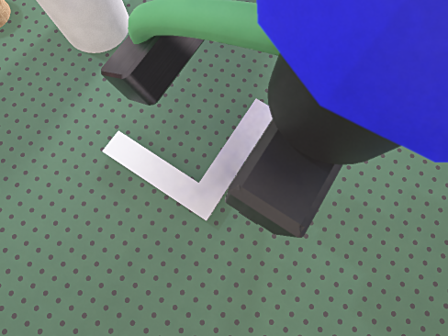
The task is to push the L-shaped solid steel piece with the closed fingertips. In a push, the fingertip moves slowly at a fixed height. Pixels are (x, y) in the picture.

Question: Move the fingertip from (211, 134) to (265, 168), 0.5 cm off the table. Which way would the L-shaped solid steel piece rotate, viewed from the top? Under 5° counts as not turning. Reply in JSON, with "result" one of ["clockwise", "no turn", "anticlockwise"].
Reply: {"result": "clockwise"}
